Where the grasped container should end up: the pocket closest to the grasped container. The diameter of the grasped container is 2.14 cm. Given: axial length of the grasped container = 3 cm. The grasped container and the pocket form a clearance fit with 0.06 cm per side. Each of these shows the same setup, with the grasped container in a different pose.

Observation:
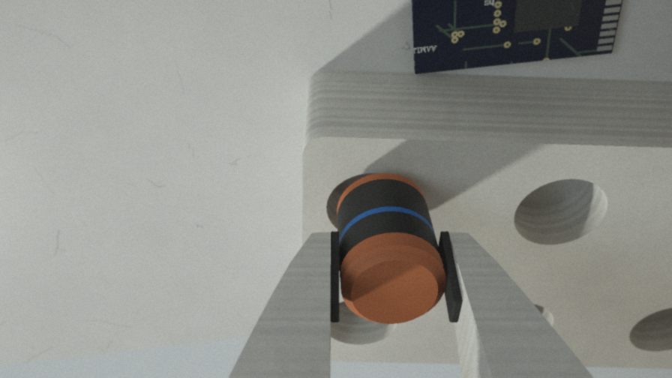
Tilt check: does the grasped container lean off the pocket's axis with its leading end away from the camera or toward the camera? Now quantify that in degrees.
away, 7°
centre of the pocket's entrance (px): (372, 208)
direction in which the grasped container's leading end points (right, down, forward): [-0.03, -0.55, 0.83]

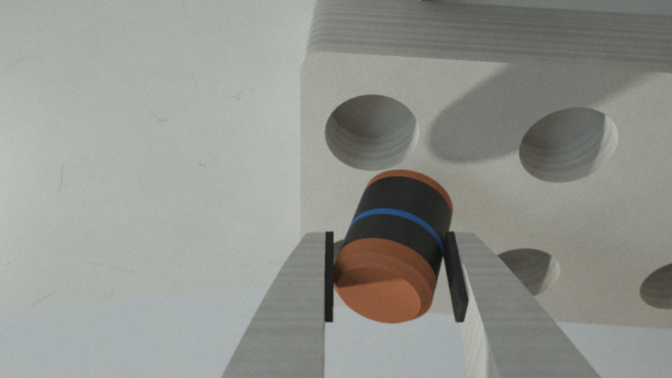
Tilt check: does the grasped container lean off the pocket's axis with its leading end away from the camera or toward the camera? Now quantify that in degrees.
0°
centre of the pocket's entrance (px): (371, 134)
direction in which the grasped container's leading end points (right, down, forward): [0.30, -0.64, 0.70]

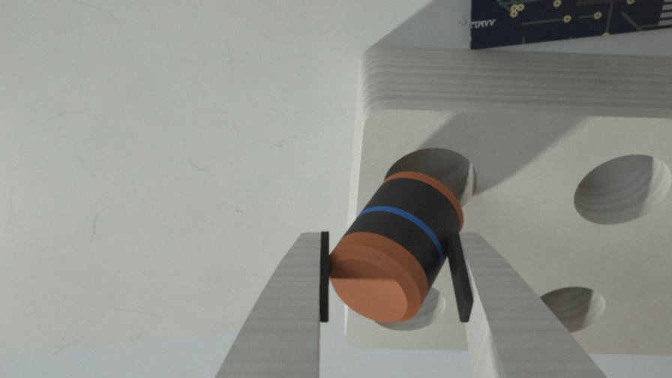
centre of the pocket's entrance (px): (429, 185)
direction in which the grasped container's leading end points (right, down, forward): [0.47, -0.57, 0.67]

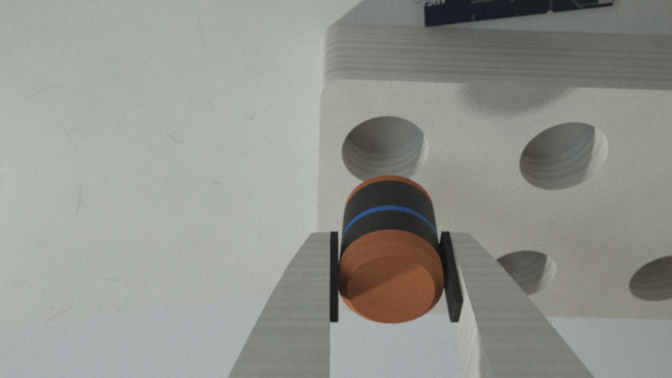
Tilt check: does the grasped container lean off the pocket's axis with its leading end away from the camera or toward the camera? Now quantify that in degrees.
away, 11°
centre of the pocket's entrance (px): (384, 152)
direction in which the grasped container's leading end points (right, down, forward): [0.07, -0.51, 0.86]

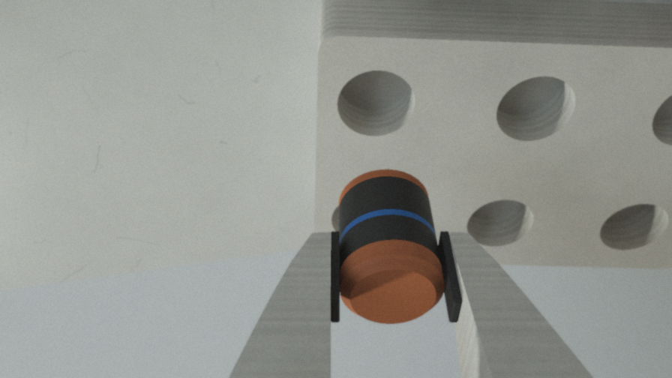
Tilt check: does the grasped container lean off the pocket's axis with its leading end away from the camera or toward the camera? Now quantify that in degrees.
0°
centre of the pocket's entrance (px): (375, 104)
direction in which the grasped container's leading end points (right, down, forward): [0.00, -0.66, 0.76]

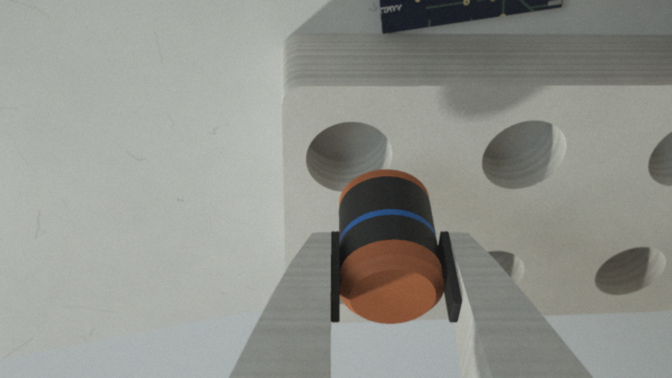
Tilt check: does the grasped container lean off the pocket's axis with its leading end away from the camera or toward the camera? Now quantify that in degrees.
toward, 1°
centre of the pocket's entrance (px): (349, 158)
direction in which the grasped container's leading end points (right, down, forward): [0.00, -0.66, 0.76]

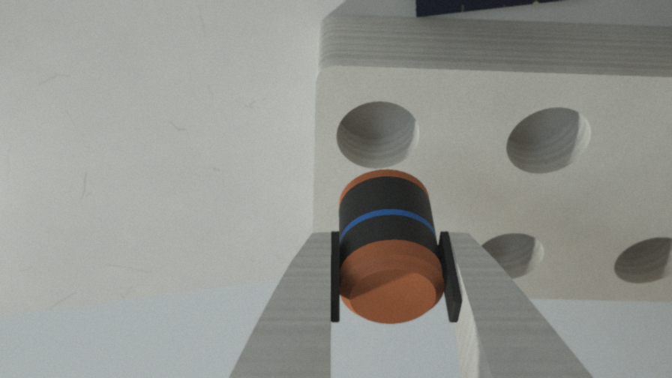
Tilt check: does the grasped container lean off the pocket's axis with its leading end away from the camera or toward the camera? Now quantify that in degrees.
0°
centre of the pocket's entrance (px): (377, 136)
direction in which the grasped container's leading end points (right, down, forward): [0.00, -0.66, 0.76]

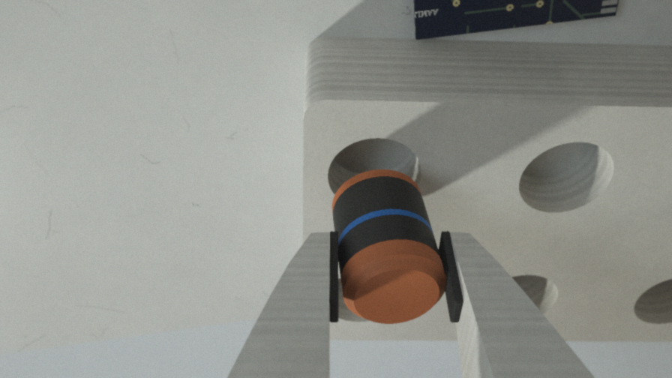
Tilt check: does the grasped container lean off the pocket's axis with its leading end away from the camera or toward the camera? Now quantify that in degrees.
toward, 1°
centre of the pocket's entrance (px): (374, 175)
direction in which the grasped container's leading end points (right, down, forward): [-0.09, -0.65, 0.75]
